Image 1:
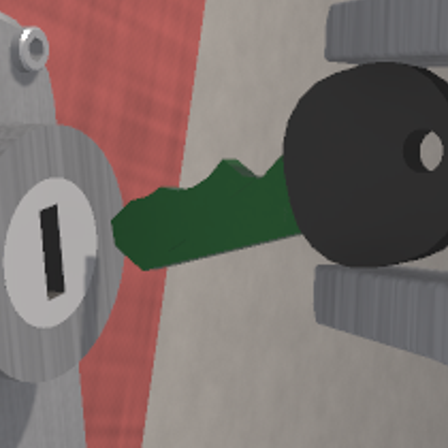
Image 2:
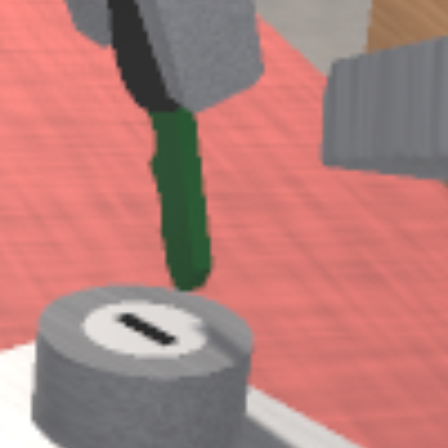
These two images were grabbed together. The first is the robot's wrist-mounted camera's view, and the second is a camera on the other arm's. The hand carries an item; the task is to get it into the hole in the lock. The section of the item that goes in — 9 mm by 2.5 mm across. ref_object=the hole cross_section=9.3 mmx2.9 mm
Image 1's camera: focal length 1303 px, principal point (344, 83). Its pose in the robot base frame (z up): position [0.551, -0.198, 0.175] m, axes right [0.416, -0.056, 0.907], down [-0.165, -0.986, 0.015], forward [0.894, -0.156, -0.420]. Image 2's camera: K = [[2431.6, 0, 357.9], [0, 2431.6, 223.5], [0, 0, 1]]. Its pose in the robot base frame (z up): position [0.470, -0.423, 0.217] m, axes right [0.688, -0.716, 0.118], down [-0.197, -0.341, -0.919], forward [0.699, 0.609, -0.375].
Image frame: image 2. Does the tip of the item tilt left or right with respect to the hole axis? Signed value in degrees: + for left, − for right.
-12.0
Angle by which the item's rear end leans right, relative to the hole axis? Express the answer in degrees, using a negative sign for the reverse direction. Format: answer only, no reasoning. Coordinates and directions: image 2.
-12.0
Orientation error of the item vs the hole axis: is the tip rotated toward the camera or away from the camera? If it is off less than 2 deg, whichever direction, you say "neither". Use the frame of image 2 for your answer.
Toward
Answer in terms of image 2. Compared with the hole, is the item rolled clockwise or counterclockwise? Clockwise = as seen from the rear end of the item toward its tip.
Clockwise
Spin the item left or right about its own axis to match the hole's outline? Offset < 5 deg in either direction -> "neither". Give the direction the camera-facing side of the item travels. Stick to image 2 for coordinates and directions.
Right
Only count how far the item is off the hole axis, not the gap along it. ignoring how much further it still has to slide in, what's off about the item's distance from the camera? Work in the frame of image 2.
it's too far
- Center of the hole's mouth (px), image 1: (52, 252)
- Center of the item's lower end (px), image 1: (120, 232)
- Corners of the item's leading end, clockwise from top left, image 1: (110, 220), (126, 219), (130, 245), (114, 246)
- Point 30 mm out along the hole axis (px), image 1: (321, 275)
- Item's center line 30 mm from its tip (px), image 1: (368, 167)
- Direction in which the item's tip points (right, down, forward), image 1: [-0.85, 0.26, 0.47]
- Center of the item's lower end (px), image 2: (188, 288)
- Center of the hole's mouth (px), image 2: (146, 329)
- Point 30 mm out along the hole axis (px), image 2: (168, 92)
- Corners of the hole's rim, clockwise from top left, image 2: (111, 318), (129, 312), (181, 341), (163, 346)
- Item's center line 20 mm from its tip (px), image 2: (169, 125)
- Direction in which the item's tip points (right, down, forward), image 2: [0.10, 0.97, 0.21]
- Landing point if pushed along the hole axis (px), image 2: (185, 315)
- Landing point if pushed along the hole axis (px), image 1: (91, 230)
